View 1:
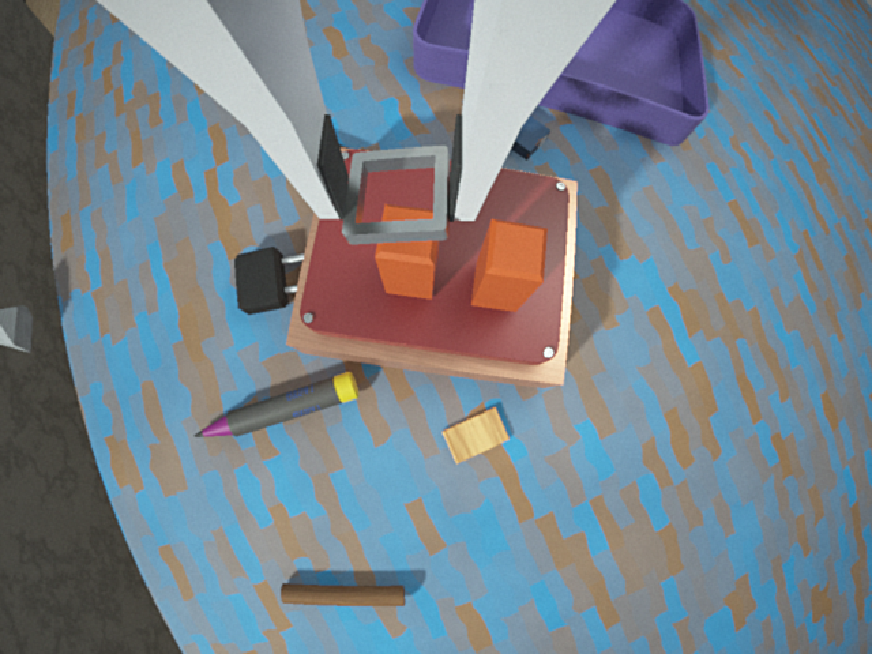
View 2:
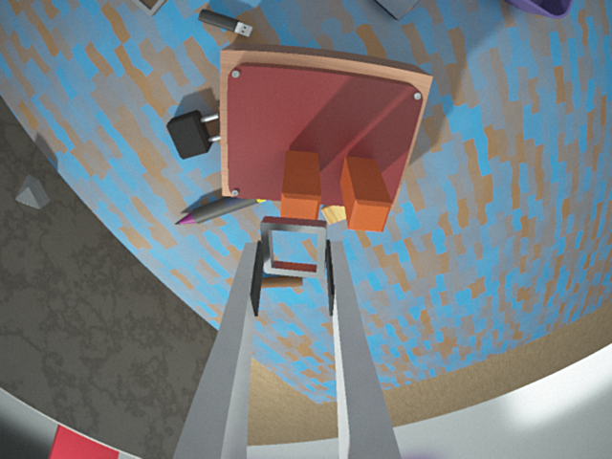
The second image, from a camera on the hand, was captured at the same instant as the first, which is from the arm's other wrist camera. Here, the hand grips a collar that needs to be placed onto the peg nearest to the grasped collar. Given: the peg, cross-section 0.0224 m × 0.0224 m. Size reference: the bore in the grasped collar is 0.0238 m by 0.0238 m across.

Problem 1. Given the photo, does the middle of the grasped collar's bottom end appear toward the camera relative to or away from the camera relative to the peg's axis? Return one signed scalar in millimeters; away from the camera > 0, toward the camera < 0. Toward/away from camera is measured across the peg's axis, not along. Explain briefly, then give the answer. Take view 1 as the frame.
View 1: leading end at (400, 199), peg at (408, 231)
View 2: leading end at (295, 244), peg at (299, 212)
Let g be the gap along the axis, d the offset away from view 1's camera, and s the offset to the right in view 1
s ≈ -1.9 mm
In view 1 it looks 10.8 mm out along the axis: 0.37 g + 0.93 d + 0.01 s = 10.8
In view 2 it looks 16.2 mm out along the axis: 0.6 g - 0.79 d - 0.13 s = 16.2
Solving: g = 27.5 mm, d = 0.7 mm
Answer: +0.7
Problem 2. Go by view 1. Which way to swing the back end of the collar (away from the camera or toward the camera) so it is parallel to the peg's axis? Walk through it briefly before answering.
If it were straight, the collar would be seen about 26° from end-on
It's seen about 35° from end-on
Its back end leans 35 - 26 = 9° away from the camera, so its leading end points toward the camera
Answer: toward
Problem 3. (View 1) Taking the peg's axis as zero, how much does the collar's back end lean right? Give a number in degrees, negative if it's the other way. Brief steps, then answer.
Leading end at (400, 199)
10 mm back along its center line: (393, 181)
If it were straight, that would be at (398, 184)
The difference has a component of 4.8 px left
At about 3.32 px/mm, that's 4.8 / 3.32 = 1.4 mm
Its back end leans asin(1.4 / 10) = 8° that way, so its leading end points right
Answer: -8
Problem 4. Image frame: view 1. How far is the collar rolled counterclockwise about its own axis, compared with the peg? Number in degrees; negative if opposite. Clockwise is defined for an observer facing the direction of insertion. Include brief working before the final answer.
Across its leading end, its midline runs from (353, 202) to (449, 196)
Matched to the peg, that would run from (354, 197) to (448, 201)
So it's rolled about 7° counterclockwise
Answer: +7
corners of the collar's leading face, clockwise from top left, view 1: (358, 164), (449, 157), (448, 240), (347, 245)
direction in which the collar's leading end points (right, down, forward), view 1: [0.13, 0.29, 0.95]
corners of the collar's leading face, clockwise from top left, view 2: (263, 215), (327, 220), (325, 271), (267, 265)
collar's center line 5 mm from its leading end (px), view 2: (293, 250)
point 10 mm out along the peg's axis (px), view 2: (299, 223)
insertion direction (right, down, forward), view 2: [-0.01, -0.64, 0.77]
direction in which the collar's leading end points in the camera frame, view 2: [0.15, -0.54, 0.83]
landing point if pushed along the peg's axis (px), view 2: (296, 212)
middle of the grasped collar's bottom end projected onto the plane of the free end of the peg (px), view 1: (403, 230)
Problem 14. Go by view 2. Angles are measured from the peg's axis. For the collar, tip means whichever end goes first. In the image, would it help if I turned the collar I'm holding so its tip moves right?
No
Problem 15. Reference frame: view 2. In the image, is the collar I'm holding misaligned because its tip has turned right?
Yes
